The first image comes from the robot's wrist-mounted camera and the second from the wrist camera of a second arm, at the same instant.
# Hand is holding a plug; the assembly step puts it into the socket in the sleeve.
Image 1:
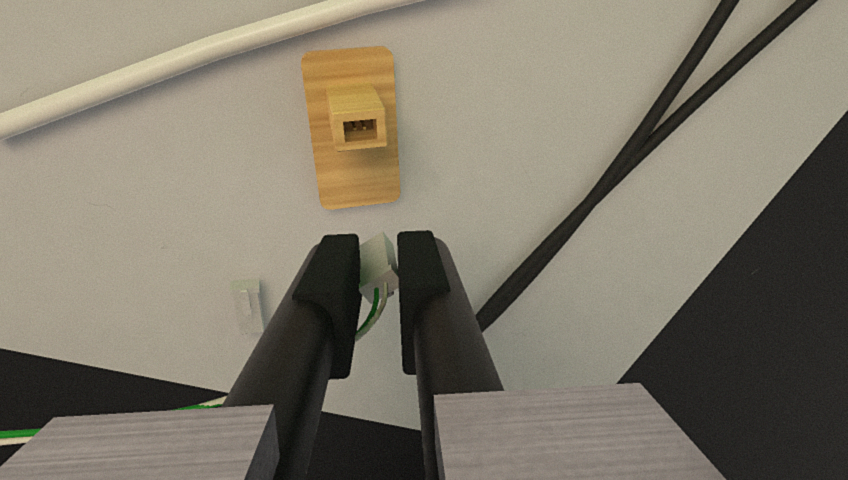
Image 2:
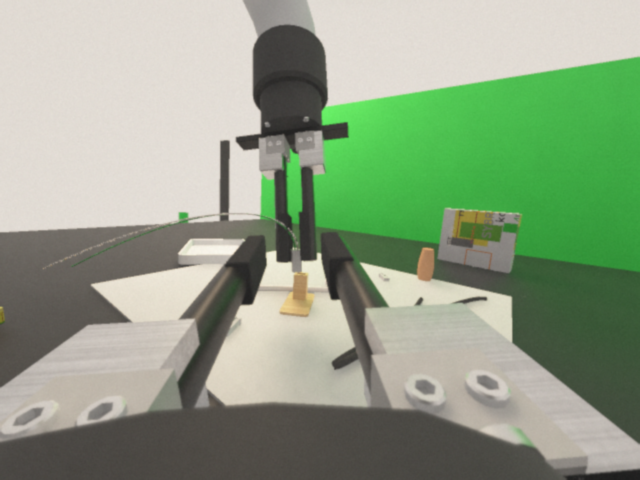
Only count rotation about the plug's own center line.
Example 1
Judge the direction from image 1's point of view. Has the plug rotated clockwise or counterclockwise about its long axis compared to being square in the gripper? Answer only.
Counterclockwise
